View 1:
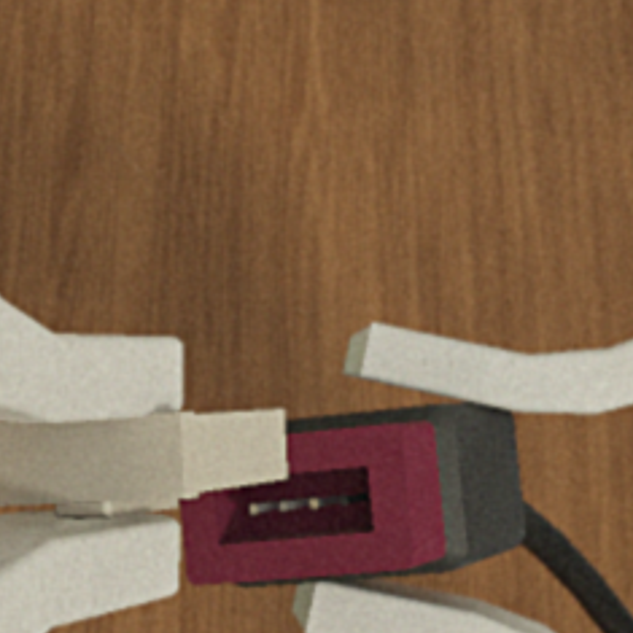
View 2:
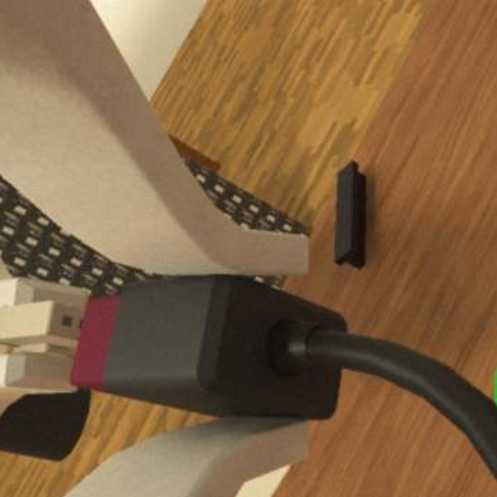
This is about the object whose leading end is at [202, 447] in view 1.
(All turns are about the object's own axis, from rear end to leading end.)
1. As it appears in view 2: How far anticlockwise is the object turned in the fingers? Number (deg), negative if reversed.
-4
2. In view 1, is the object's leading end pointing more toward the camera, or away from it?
away
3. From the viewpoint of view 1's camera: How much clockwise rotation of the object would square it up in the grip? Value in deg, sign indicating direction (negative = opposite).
4
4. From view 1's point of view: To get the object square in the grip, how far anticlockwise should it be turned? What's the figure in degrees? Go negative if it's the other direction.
-4
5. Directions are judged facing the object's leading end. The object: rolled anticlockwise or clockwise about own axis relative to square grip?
clockwise
